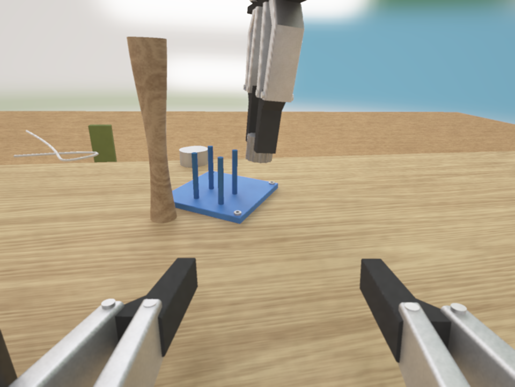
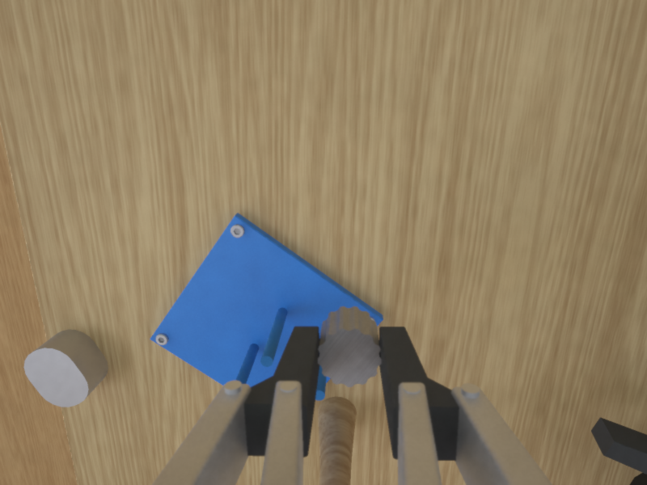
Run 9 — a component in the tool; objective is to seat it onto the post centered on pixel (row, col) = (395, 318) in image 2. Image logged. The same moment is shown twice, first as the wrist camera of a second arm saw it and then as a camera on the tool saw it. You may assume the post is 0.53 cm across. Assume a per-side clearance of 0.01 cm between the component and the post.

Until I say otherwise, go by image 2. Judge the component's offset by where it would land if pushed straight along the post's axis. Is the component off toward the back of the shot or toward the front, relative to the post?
Toward the front
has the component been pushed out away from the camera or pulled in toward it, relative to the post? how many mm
pulled in toward the camera, 32 mm
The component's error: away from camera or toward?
Toward the camera.
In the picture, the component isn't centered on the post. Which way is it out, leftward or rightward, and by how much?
Rightward, 11 mm
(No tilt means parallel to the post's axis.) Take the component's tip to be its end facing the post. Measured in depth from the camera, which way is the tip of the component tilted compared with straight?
Away from the camera
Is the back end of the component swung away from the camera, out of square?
No
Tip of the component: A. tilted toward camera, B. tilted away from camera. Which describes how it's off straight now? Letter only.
B
